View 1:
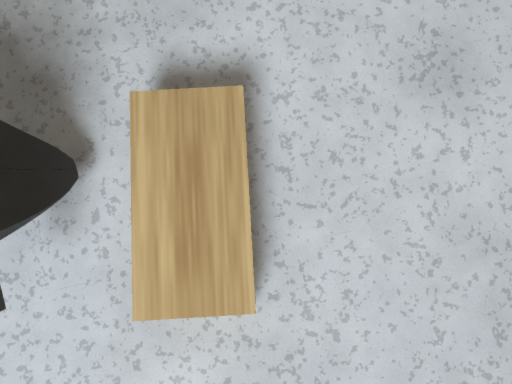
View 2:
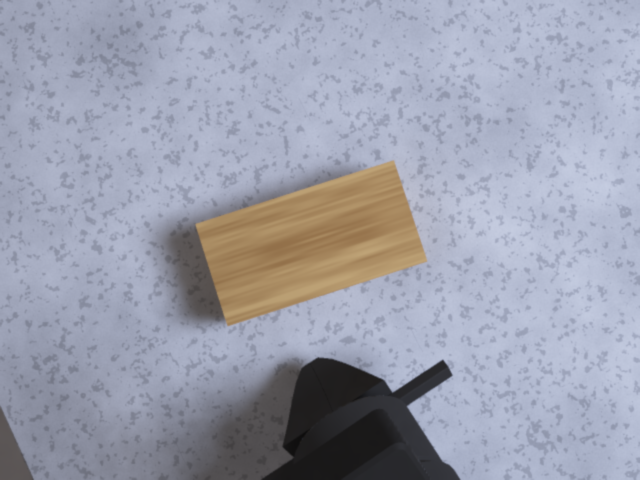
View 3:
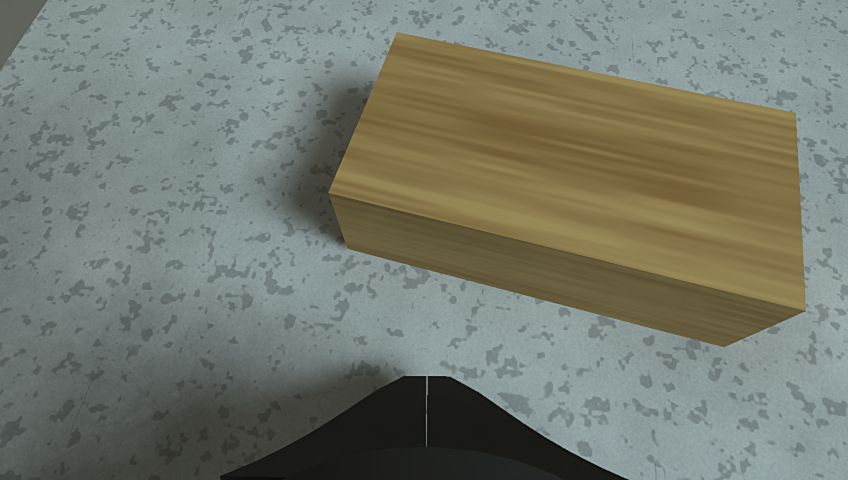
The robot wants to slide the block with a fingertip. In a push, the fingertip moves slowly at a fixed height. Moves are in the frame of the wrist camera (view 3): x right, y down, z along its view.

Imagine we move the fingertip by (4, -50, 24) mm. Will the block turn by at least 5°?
Yes

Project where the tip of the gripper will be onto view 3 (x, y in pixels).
(440, 191)

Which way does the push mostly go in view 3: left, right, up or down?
up

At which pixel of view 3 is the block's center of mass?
(556, 185)
